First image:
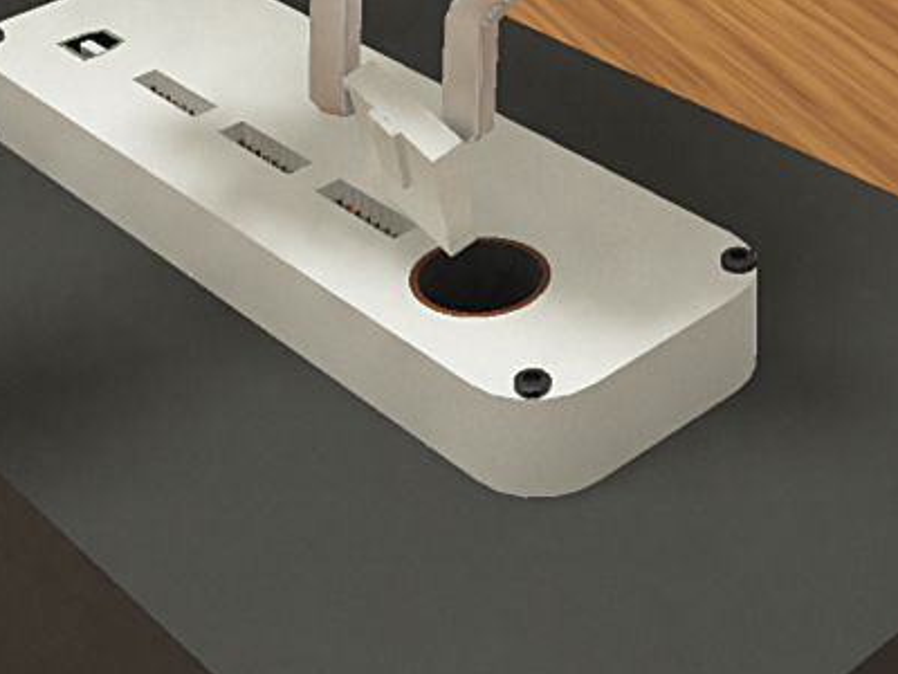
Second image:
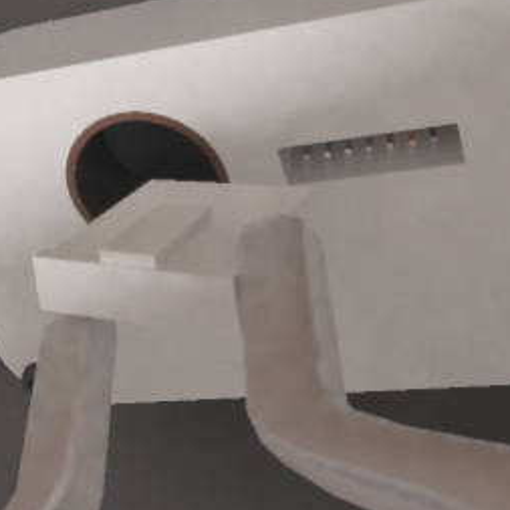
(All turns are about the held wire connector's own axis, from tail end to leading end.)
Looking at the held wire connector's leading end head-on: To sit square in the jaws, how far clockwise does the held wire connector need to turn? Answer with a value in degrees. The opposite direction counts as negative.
+24
